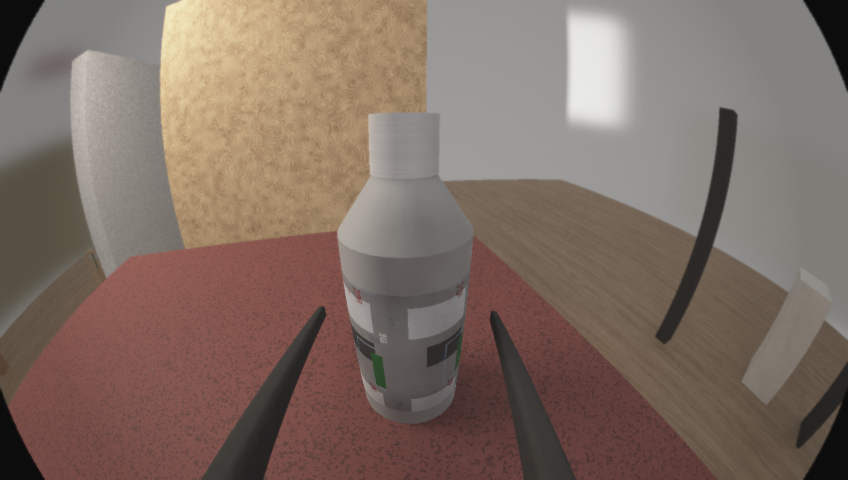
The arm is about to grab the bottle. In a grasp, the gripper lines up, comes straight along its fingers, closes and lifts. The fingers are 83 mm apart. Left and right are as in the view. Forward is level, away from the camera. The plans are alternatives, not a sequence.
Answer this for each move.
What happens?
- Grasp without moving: It's held firmly, and lifts cleanly.
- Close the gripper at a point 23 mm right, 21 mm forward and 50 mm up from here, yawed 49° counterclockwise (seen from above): A finger hits the bottle on the way in.
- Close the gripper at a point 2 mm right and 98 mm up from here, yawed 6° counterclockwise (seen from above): The fingers miss it, and close on air.
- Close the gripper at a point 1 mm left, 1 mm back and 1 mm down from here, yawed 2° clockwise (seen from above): It's held firmly, and lifts cleanly.
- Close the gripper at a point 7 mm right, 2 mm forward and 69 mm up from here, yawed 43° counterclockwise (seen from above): It slips out as the fingers close.
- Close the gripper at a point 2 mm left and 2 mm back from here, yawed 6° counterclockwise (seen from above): It's held firmly, and lifts cleanly.
